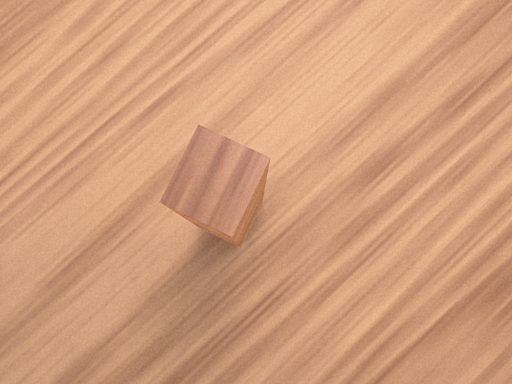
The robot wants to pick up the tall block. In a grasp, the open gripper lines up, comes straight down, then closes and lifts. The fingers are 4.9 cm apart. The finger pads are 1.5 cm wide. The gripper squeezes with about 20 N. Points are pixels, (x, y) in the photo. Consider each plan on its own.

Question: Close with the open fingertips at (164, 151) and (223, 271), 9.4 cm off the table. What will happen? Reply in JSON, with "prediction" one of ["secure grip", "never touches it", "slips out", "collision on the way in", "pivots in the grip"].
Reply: {"prediction": "slips out"}

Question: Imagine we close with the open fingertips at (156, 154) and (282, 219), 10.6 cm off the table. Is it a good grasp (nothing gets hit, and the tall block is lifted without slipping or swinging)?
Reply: Yes

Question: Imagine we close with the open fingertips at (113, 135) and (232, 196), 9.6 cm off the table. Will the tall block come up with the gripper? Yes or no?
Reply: No

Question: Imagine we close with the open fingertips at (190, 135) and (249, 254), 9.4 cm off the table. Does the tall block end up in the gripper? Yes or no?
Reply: Yes

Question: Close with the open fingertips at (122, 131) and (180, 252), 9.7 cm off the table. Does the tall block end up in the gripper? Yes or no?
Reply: No

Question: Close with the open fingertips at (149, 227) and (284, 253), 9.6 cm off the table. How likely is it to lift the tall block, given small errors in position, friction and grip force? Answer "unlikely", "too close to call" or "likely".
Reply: too close to call
